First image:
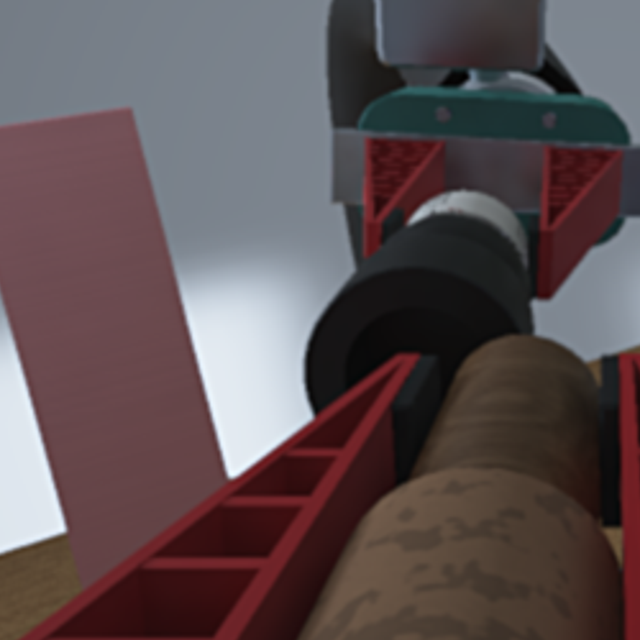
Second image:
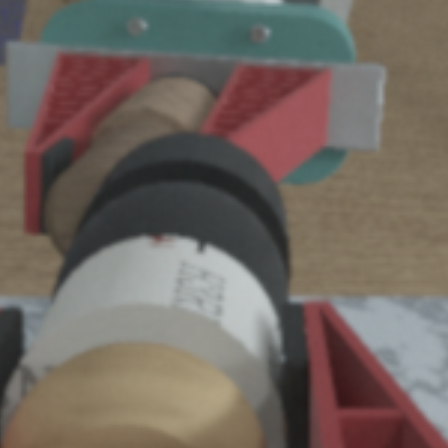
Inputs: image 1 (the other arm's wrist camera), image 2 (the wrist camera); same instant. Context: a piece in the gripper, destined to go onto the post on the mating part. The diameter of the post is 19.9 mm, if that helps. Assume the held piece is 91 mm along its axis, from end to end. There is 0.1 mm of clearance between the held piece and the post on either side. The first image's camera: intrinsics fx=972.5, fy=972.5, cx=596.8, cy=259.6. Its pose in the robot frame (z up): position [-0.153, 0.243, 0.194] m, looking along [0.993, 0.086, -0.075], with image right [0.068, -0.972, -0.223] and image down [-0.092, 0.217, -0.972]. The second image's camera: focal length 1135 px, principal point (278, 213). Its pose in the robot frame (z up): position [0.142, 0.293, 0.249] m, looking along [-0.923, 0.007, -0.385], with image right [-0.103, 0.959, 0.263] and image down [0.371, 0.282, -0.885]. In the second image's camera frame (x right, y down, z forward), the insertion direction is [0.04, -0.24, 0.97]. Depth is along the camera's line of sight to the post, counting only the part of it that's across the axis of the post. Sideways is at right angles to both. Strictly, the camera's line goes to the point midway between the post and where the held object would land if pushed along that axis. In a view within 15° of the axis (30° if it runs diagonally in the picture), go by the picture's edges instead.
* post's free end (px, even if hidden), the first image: (527, 402)
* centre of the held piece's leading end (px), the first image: (418, 377)
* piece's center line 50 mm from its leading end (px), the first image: (453, 285)
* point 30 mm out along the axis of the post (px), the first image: (543, 333)
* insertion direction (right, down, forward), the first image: [-0.02, 0.23, -0.97]
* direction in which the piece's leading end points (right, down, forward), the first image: [0.05, 0.23, -0.97]
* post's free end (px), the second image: (100, 221)
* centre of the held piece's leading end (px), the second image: (189, 227)
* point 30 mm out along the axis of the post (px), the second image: (59, 274)
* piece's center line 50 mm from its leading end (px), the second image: (165, 337)
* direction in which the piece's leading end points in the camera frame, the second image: [-0.02, -0.25, 0.97]
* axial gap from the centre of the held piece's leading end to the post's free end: 5.6 mm
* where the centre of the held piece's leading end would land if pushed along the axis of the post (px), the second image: (194, 218)
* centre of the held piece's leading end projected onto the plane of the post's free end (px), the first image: (409, 392)
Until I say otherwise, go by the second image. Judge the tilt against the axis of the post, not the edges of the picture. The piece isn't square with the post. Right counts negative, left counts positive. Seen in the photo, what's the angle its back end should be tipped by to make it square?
4°
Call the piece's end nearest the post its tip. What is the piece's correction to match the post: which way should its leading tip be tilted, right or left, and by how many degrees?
Right, 4 degrees
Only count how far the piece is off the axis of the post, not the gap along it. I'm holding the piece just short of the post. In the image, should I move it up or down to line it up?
down
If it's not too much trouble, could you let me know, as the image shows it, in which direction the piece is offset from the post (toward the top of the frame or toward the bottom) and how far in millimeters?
Toward the top of the frame, 0.6 mm
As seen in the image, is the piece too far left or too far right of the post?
Too far right
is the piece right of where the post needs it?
yes
